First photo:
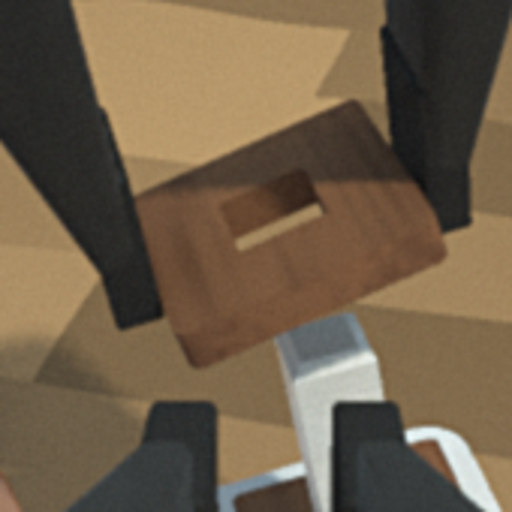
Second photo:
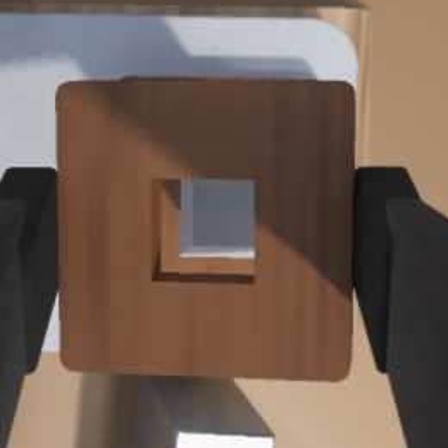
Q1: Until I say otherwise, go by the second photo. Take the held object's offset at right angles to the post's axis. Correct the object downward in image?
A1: Yes
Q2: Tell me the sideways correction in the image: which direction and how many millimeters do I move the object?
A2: Right, 2.1 mm
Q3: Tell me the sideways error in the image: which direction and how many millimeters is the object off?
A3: Left, 2.1 mm
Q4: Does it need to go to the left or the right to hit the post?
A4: right
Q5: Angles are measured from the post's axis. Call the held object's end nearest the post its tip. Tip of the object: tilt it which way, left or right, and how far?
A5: 9° to the left
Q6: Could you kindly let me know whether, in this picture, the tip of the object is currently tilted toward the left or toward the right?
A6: The tip is tilted toward the right.
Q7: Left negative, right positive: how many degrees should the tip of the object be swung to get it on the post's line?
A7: -9°
